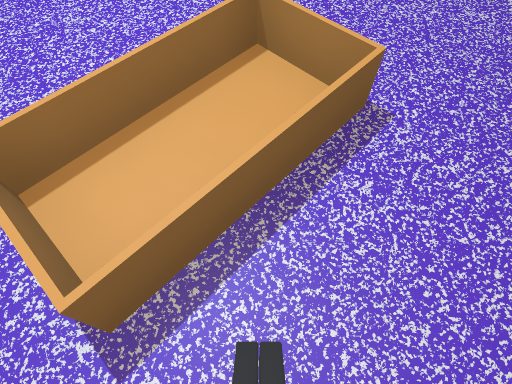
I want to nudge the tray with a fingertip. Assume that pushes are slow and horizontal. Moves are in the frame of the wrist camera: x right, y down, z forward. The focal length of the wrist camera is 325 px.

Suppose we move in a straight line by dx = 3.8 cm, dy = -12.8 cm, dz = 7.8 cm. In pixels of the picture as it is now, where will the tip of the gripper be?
(319, 86)

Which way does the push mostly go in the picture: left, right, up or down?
up

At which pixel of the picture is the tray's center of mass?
(200, 131)

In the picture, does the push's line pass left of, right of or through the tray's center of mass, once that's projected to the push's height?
Right of it

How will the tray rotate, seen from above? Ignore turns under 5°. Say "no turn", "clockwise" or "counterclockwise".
counterclockwise
